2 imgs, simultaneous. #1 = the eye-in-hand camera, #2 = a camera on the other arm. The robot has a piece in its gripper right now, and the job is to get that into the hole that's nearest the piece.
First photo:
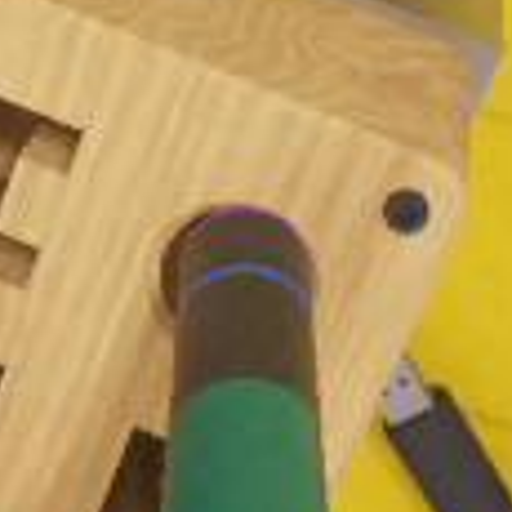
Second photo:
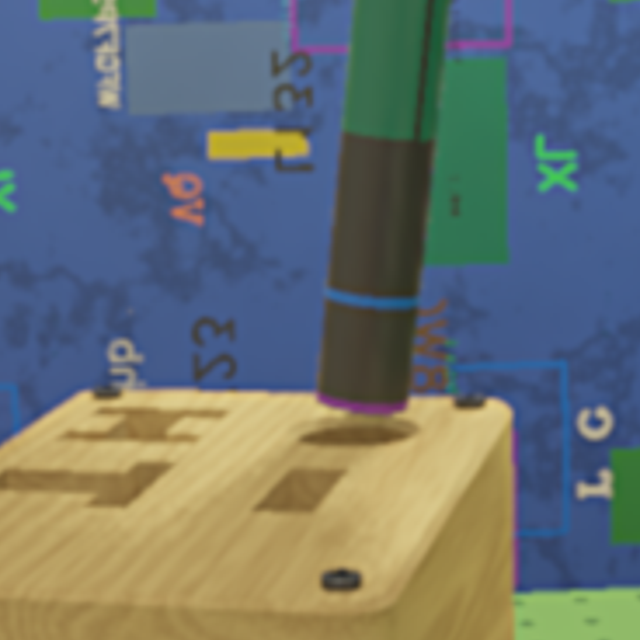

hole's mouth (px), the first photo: [232, 285]
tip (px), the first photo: [244, 265]
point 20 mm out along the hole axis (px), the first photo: [202, 377]
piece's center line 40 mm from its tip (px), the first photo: [244, 481]
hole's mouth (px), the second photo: [354, 430]
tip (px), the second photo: [361, 403]
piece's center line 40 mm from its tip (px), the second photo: [393, 93]
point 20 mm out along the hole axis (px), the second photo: [349, 276]
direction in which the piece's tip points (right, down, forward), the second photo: [-0.09, 0.97, 0.20]
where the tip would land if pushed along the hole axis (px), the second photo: [362, 423]
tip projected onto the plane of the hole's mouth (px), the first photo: [248, 254]
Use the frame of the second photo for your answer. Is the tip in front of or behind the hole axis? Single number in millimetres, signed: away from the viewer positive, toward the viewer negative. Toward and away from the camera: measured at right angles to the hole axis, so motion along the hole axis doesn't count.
+3.5
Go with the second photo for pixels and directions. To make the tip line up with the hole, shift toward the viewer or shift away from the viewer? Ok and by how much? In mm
toward, 3.5 mm
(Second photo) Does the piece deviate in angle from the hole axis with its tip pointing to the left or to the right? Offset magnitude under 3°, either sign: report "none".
left
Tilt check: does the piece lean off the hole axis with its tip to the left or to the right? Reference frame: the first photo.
left
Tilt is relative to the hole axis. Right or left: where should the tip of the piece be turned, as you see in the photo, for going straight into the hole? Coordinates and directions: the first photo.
right
